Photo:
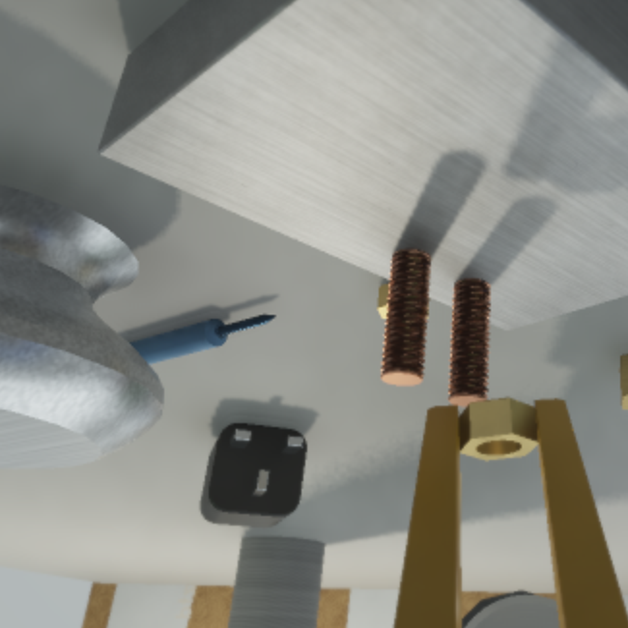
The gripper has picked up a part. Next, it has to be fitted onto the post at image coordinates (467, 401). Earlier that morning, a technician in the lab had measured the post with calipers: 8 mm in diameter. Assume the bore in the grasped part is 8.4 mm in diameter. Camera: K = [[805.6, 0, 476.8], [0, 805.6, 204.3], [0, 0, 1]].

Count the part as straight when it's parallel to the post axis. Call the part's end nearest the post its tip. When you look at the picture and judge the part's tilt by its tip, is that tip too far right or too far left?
The tip is too far left.
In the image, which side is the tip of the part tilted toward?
Left
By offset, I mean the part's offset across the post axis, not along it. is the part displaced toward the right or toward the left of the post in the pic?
toward the right
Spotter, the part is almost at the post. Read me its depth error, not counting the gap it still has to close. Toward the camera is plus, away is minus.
+5.6 mm
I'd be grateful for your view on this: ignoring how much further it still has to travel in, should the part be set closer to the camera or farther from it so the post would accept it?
farther
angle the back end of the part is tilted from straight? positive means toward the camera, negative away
+5°
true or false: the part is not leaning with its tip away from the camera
false
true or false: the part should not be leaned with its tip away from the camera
true
